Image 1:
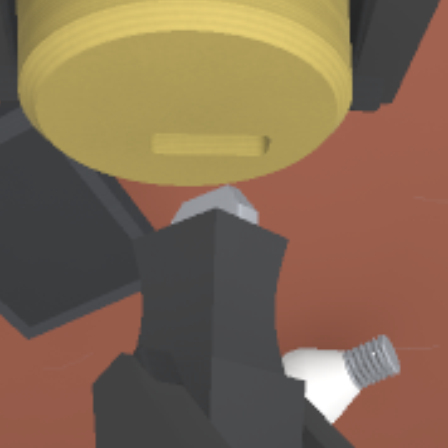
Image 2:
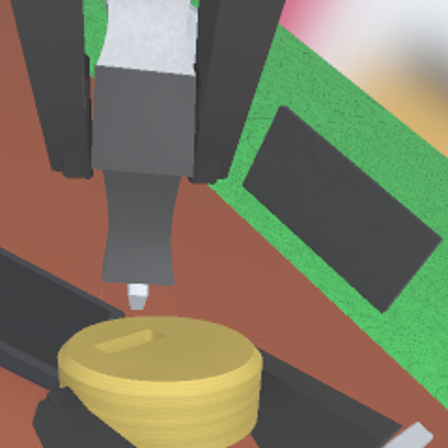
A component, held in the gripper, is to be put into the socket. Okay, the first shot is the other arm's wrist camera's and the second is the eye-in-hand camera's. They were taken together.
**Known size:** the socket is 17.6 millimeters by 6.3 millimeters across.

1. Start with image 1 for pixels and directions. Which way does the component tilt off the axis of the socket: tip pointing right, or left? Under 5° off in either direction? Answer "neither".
neither

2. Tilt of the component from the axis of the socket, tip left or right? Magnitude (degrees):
3.1° right

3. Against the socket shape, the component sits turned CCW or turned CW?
CCW

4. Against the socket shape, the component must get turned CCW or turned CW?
CW

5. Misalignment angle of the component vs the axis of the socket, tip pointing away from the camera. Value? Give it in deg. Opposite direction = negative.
+0.7

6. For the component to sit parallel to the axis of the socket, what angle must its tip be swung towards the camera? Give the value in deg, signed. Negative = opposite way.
+0.7

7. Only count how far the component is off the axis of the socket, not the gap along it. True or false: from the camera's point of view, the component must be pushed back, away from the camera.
True

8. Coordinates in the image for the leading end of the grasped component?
(210, 197)

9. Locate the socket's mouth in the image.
(209, 144)

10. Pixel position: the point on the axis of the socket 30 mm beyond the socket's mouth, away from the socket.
(216, 345)

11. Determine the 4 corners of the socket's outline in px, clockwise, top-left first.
(149, 133), (272, 135), (266, 155), (149, 153)

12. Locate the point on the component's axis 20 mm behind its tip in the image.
(207, 332)

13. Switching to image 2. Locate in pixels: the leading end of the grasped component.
(136, 304)

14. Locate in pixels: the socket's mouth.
(130, 340)

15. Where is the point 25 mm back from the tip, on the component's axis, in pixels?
(140, 178)

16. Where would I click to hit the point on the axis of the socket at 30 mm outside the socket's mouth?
(127, 197)

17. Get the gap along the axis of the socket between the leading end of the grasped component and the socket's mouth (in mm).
8.7

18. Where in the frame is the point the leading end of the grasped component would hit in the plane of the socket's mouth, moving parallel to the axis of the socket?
(136, 342)

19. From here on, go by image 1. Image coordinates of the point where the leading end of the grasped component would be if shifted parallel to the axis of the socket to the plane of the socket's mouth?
(208, 139)

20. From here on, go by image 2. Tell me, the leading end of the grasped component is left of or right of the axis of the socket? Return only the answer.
Right

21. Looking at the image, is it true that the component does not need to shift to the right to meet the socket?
Yes

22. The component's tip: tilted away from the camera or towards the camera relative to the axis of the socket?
Towards
